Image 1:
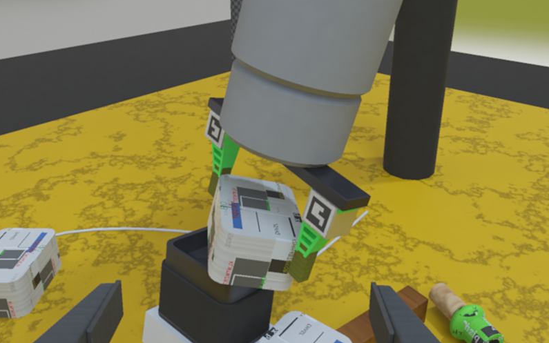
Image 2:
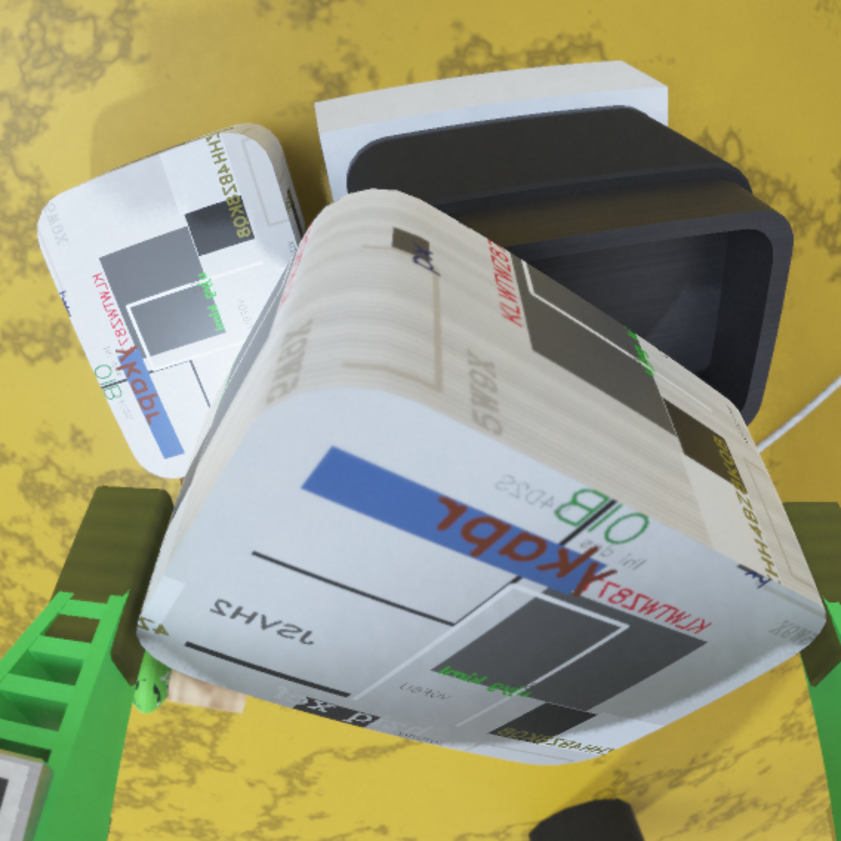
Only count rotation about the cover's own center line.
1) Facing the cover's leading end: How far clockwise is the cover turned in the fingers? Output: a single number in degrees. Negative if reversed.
-31

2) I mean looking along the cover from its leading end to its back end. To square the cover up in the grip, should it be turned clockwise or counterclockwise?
clockwise

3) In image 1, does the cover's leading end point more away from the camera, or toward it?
away

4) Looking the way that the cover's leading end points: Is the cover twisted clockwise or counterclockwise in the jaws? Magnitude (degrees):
31° clockwise
